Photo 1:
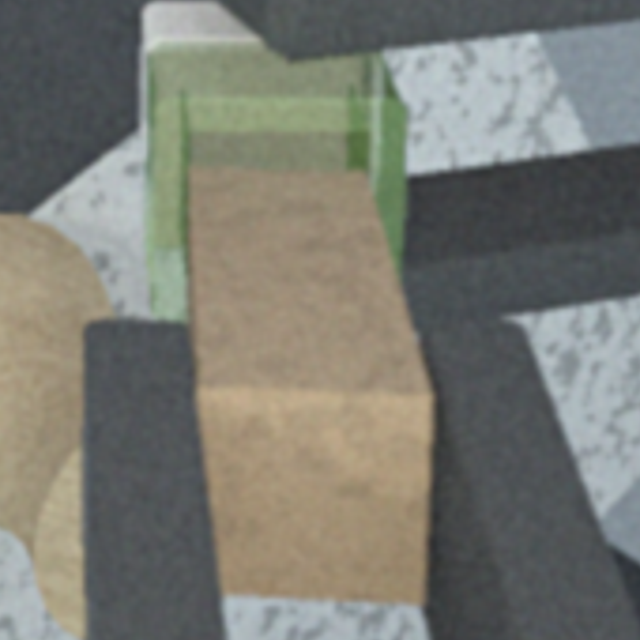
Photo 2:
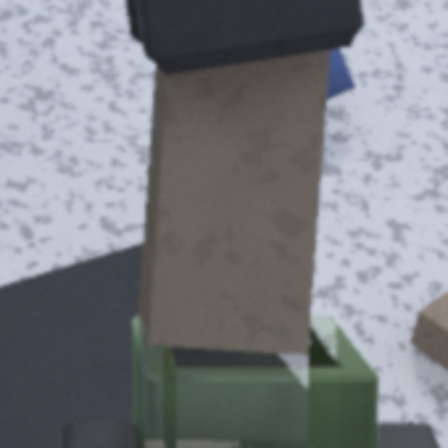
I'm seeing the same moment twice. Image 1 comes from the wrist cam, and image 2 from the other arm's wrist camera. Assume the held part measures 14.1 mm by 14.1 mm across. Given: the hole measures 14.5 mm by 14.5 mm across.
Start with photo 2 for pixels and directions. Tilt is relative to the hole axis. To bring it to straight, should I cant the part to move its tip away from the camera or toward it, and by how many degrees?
Tip away from the camera, 3°
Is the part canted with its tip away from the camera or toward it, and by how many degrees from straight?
Tip toward the camera, 3°
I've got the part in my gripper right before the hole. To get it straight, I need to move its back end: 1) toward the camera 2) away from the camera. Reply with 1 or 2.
1
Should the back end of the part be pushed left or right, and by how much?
Left, 3°
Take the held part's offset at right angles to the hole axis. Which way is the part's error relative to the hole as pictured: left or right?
Left
